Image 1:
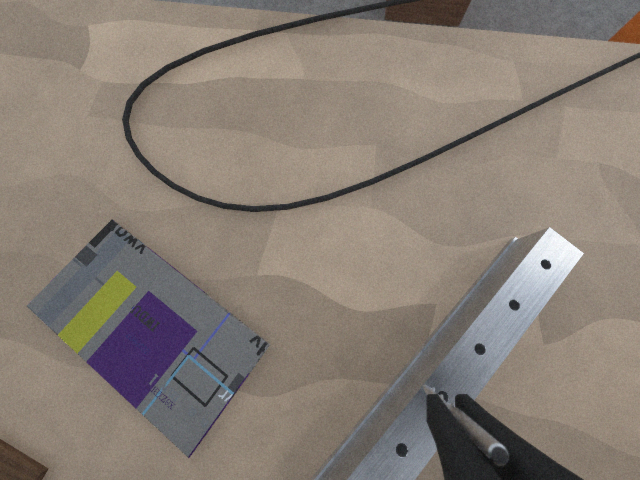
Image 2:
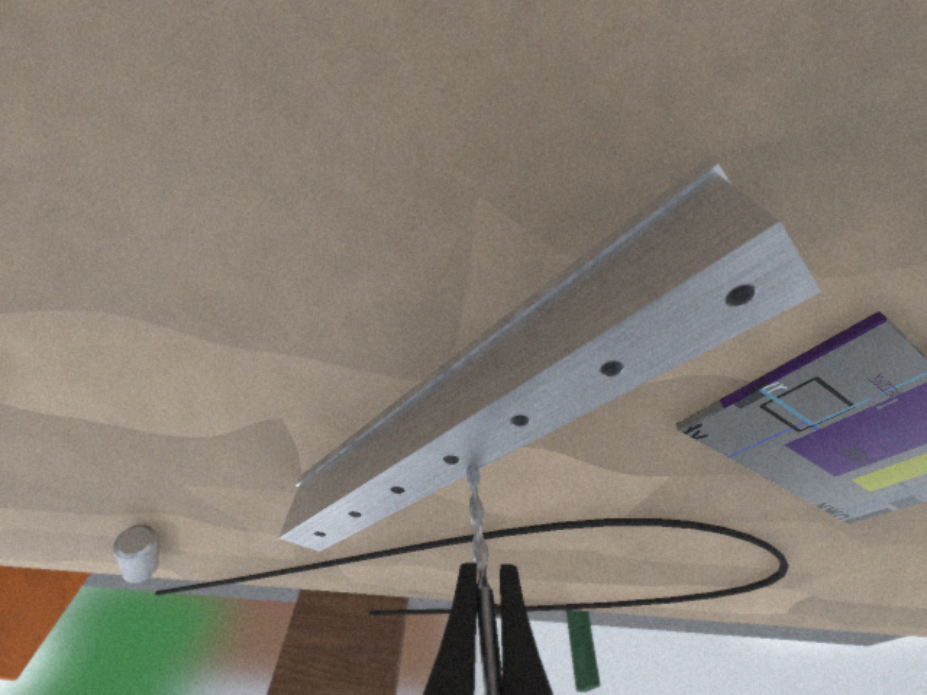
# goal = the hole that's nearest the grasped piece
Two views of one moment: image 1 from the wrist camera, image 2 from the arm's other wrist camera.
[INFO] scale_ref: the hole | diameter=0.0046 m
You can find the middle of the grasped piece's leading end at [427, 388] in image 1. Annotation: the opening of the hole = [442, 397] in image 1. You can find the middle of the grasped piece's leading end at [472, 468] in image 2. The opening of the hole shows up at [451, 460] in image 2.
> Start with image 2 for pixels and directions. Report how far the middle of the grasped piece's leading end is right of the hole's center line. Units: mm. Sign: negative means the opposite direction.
6
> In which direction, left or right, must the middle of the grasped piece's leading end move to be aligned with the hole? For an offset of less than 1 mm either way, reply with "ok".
Left
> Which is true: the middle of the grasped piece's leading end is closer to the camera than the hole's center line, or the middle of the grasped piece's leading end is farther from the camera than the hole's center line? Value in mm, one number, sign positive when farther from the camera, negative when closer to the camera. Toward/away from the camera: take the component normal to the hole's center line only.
3
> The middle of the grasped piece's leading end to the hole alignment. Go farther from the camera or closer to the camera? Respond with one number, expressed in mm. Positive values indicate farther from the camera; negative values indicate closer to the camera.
-3
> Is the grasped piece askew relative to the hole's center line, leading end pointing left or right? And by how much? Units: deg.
Left, 7°
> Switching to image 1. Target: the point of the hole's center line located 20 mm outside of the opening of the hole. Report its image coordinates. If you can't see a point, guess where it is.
[469, 416]
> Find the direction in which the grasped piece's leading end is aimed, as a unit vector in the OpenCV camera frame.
[0.12, 0.28, 0.95]
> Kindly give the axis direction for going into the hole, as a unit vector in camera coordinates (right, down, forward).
[0.00, 0.27, 0.96]
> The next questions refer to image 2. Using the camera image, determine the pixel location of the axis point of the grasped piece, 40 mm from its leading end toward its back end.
[489, 643]
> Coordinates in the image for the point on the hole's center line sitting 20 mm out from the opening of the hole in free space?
[445, 533]
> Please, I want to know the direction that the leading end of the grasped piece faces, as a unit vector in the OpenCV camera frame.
[-0.07, -0.68, 0.73]
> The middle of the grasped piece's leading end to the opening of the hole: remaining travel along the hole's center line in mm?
0 mm
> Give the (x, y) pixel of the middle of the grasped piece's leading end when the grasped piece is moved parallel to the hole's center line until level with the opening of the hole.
[472, 466]
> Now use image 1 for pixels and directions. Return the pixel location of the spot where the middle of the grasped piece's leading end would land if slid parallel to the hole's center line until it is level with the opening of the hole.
[427, 388]
